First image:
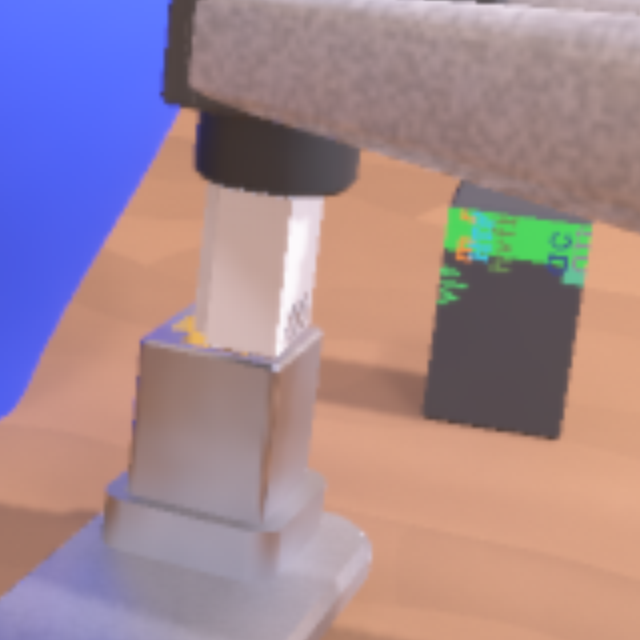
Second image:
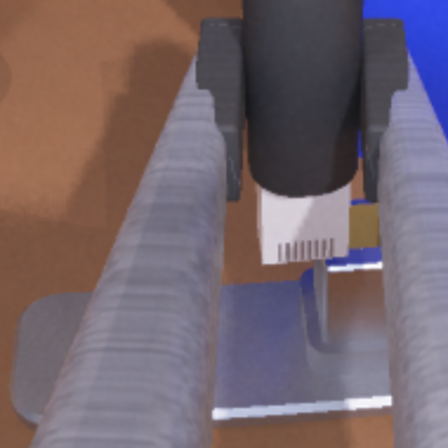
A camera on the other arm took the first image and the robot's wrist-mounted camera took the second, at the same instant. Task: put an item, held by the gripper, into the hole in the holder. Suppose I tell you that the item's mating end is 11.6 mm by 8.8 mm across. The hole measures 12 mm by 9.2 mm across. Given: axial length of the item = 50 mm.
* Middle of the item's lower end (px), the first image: (257, 335)
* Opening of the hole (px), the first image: (233, 332)
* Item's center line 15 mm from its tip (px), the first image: (274, 177)
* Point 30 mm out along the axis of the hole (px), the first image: (265, 29)
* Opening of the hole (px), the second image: (369, 230)
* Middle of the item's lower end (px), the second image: (302, 245)
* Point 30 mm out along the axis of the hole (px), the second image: (377, 62)
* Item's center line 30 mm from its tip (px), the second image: (302, 70)
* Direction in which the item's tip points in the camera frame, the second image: [-0.01, 0.84, 0.55]
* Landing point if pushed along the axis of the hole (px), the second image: (302, 263)
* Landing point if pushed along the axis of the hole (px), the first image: (253, 373)

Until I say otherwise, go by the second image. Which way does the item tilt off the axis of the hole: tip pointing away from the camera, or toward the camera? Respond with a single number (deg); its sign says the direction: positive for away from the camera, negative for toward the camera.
0

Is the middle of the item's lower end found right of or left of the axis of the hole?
Left

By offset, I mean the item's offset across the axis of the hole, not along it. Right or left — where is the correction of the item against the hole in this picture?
Right

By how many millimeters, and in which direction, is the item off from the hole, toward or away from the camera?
7.0 mm toward the camera

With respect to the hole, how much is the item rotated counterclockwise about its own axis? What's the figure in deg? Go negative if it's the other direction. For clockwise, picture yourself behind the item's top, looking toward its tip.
3

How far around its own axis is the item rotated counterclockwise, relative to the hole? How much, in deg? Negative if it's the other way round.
3
